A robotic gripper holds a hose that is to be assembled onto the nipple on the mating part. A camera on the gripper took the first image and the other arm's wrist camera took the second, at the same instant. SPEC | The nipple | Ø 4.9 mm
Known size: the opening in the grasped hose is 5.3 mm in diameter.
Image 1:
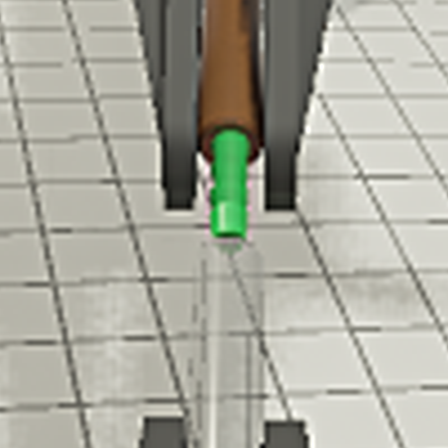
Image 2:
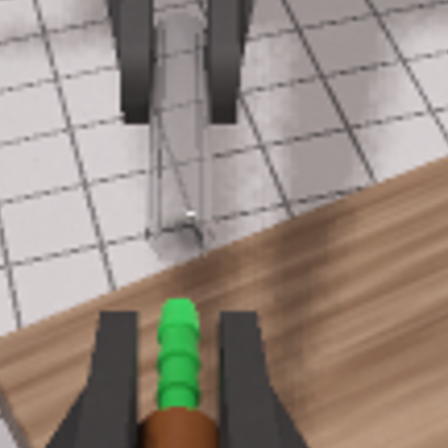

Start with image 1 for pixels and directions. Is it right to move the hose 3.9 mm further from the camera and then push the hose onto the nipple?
Yes. It's already straight, so go ahead.
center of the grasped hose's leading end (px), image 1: [228, 261]
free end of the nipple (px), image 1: [228, 242]
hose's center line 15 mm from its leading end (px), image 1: [226, 352]
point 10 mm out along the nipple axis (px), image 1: [227, 297]
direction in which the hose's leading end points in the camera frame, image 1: [0.04, -0.73, 0.68]
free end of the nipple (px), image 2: [178, 310]
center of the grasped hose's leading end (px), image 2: [179, 238]
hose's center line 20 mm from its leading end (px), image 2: [179, 141]
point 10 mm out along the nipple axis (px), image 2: [179, 255]
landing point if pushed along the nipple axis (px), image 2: [179, 283]
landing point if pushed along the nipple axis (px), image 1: [229, 216]
